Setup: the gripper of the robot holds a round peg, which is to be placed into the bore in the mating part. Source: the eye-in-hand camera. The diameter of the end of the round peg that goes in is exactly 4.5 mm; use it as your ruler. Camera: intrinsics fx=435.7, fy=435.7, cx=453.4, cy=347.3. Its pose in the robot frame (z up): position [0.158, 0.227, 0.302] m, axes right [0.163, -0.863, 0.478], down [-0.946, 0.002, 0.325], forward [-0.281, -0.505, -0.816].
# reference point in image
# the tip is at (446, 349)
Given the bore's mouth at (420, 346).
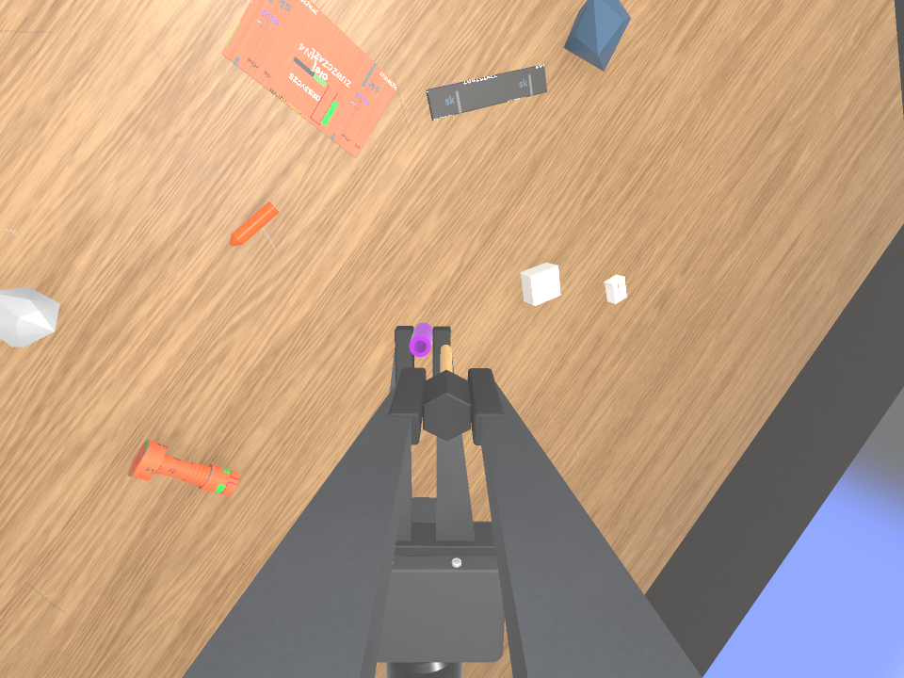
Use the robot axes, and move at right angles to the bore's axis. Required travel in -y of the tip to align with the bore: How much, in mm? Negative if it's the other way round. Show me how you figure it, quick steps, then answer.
Move right ≈ -10.6 mm, along [0.04, -0.88, 0.47]
Move away from the camera ≈ 1.1 mm, along [-1.00, -0.03, 0.02]
y: -10.6 × -0.88 + 1.1 × -0.03 = 9.3 mm
Answer: -9.3
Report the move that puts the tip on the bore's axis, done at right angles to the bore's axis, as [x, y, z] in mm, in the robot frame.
[-1.5, 9.3, -5.0]
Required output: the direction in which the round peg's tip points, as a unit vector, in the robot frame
[0.09, -0.45, -0.89]
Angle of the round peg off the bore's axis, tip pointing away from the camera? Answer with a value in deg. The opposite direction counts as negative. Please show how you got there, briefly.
If it were straight, the round peg would be seen about 17° from end-on
It's seen about 22° from end-on
Its tail end leans 22 - 17 = 5° away from the camera, so its tip points towards the camera
Answer: -5
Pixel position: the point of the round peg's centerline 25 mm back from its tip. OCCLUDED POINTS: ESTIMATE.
(446, 377)
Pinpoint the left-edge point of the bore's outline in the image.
(413, 345)
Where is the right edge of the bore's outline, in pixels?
(426, 347)
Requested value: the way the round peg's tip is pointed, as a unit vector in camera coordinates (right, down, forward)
[-0.02, -0.37, 0.93]
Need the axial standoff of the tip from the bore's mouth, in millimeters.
3.8
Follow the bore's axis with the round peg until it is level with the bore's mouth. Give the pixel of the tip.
(446, 347)
